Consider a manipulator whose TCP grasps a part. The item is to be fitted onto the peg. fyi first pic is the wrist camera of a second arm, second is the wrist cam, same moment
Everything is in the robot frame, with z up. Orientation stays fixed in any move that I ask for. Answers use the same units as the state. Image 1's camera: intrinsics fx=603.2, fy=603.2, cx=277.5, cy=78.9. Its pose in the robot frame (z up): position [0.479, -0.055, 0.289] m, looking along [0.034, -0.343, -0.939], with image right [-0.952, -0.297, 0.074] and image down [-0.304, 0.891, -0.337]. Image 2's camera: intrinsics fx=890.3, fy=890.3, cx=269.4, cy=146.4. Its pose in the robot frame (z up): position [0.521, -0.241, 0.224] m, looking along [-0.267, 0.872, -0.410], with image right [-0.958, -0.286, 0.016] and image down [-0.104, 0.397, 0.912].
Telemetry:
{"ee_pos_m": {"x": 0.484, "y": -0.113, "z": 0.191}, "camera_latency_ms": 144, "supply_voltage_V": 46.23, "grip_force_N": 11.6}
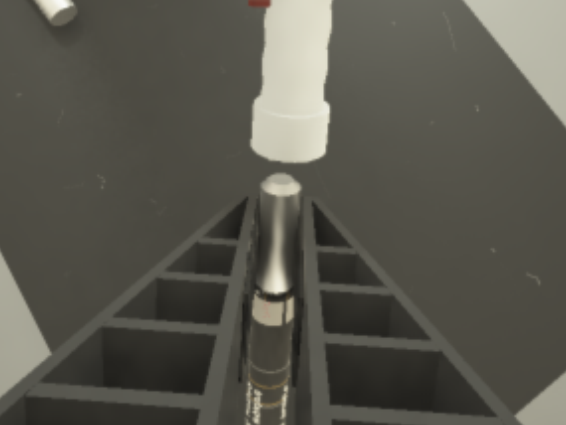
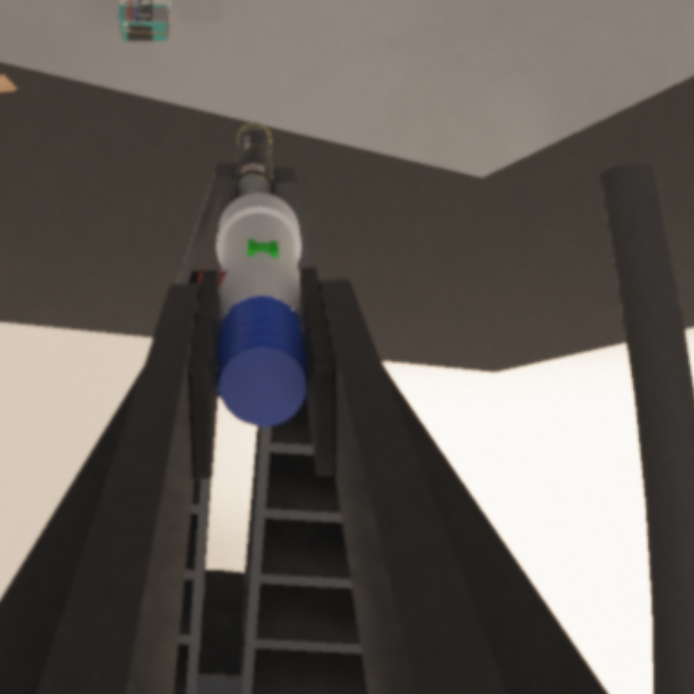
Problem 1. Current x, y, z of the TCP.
{"x": 0.484, "y": -0.113, "z": 0.191}
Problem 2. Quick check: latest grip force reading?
11.6 N
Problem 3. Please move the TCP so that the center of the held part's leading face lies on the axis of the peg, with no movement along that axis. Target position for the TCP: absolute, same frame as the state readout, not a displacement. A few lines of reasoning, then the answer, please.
Now at {"x": 0.484, "y": -0.113, "z": 0.191}
Move by {"x": 0.001, "y": 0.001, "z": 0.001}
x: 0.484 + 0.001 = 0.485
y: -0.113 + 0.001 = -0.112
z: 0.191 + 0.001 = 0.192
Answer: {"x": 0.485, "y": -0.112, "z": 0.192}
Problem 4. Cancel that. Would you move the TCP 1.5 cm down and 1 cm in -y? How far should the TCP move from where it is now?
{"x": 0.000, "y": -0.010, "z": -0.015}
